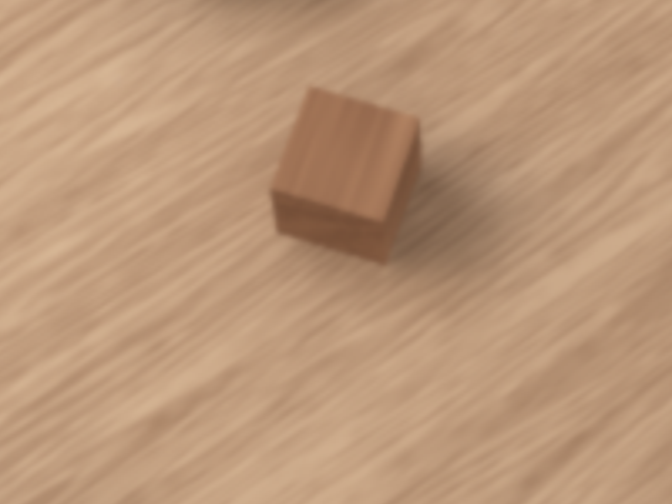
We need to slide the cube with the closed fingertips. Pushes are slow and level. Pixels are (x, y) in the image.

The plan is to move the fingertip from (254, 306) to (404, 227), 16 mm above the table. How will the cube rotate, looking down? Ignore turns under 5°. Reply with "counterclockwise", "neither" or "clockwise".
counterclockwise

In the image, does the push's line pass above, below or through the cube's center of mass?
Below it

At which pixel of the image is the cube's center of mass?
(347, 176)

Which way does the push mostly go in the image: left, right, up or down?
right
